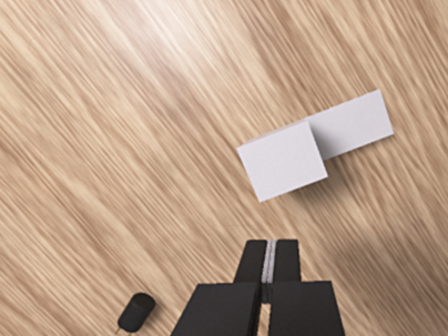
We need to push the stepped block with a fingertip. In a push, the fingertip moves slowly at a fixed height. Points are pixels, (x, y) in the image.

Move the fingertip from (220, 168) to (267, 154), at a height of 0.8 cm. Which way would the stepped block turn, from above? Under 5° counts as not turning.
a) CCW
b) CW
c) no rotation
c

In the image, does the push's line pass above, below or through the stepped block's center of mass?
Through it

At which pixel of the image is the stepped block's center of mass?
(296, 149)

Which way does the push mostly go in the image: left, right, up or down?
right
